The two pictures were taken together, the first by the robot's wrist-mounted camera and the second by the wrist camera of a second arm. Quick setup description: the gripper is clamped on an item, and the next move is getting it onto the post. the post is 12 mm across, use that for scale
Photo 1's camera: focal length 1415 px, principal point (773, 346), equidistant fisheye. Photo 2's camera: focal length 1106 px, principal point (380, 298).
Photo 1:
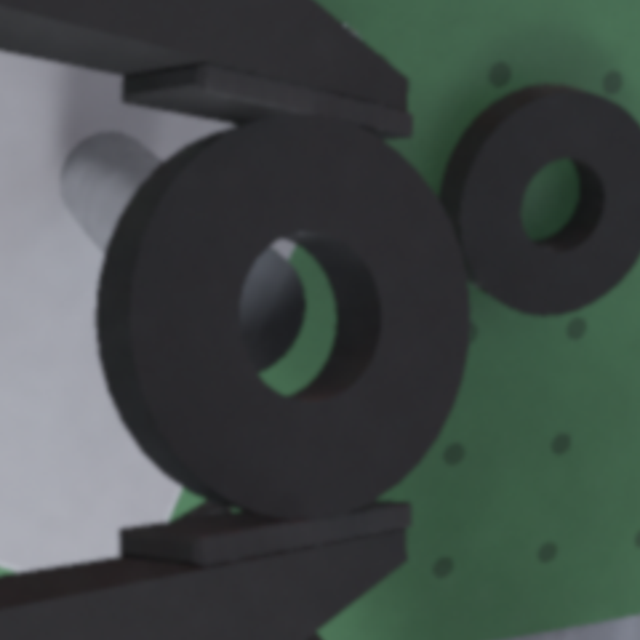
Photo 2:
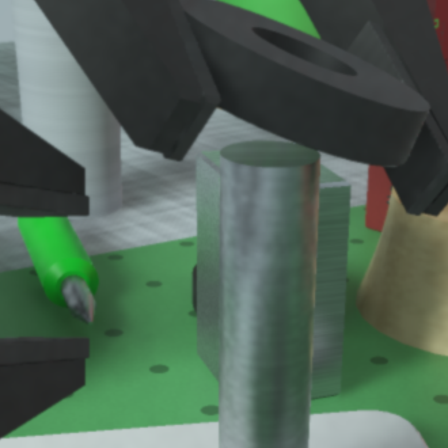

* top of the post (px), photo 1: (242, 312)
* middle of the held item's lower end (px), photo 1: (268, 318)
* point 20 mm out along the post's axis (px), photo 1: (327, 392)
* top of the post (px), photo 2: (270, 153)
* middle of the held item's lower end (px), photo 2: (282, 107)
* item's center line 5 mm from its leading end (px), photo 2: (298, 67)
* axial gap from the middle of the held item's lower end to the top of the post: 0.6 cm
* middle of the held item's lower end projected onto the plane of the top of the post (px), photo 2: (281, 153)
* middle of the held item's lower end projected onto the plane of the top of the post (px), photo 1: (247, 298)
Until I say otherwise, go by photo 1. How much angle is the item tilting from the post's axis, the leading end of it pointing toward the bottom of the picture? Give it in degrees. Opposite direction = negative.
15
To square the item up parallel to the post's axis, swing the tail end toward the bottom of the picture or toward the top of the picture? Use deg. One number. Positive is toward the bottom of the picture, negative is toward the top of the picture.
15
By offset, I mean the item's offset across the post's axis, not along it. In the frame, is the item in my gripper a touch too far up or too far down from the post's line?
up
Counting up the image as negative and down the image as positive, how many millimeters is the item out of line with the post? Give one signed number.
-1 mm
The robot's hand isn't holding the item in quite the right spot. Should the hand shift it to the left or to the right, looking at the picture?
It should shift it to the left.
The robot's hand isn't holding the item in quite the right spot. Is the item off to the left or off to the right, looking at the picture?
It's off to the right.
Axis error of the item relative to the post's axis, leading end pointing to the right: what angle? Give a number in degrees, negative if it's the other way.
-14
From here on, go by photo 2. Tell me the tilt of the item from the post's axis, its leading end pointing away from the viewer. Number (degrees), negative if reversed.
-1
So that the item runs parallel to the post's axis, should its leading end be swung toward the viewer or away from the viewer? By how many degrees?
away, 1°
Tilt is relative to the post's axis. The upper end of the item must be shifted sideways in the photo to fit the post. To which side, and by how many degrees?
Left, 20°
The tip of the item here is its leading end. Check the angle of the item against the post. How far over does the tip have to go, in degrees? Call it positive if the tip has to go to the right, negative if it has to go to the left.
+20°
